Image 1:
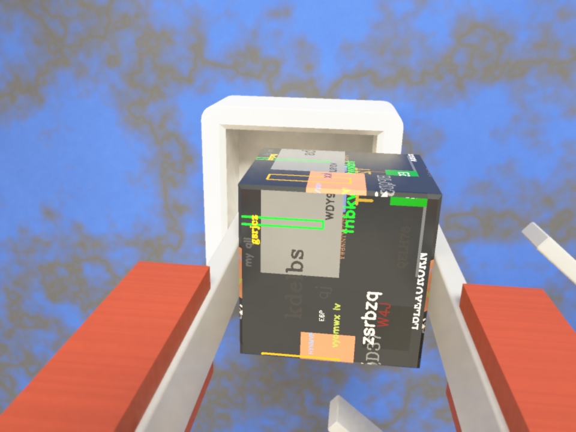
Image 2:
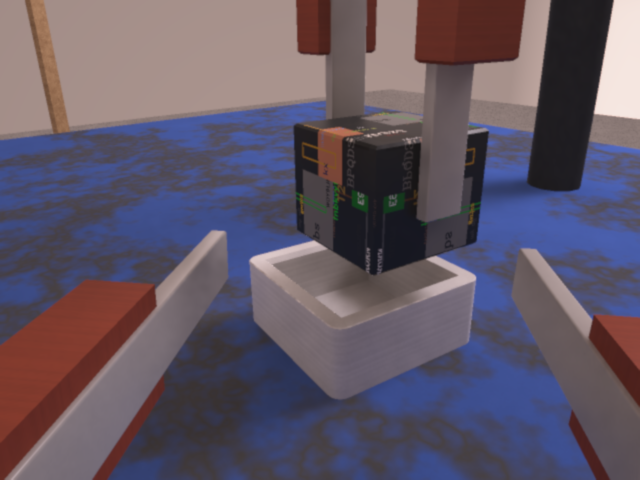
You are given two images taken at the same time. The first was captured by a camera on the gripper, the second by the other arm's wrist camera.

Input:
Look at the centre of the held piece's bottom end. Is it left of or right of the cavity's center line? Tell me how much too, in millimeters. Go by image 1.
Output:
14.1 mm right

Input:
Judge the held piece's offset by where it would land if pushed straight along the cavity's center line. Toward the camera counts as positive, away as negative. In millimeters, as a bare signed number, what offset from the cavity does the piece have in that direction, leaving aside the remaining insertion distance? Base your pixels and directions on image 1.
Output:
2.8

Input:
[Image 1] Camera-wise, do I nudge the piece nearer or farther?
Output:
farther

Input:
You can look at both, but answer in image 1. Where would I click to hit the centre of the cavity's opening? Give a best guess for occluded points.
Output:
(297, 206)

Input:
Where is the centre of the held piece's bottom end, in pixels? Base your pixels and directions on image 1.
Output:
(336, 222)

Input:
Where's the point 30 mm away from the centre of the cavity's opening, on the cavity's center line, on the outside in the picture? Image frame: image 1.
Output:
(289, 236)

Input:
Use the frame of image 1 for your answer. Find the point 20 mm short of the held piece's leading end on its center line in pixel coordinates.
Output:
(334, 246)

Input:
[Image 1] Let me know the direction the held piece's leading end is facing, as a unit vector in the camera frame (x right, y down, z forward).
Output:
[0.11, -0.34, 0.93]

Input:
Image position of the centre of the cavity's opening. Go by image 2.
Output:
(358, 267)

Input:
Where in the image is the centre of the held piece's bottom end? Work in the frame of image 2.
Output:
(383, 237)

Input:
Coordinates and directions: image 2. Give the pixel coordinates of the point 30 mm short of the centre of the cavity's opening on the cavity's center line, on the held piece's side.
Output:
(359, 198)

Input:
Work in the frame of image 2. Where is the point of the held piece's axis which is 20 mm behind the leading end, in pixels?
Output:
(385, 187)

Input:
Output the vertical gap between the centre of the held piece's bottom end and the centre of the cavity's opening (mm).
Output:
17.9

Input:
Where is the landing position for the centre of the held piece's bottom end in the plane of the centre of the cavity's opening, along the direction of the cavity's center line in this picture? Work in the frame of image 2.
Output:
(382, 279)

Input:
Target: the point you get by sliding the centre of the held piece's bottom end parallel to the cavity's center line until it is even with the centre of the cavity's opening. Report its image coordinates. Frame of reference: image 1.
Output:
(337, 205)

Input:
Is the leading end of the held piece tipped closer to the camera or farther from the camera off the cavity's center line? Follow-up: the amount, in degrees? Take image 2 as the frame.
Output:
0.0°

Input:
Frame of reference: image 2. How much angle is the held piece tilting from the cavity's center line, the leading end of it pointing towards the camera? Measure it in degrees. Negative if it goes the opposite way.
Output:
0.0
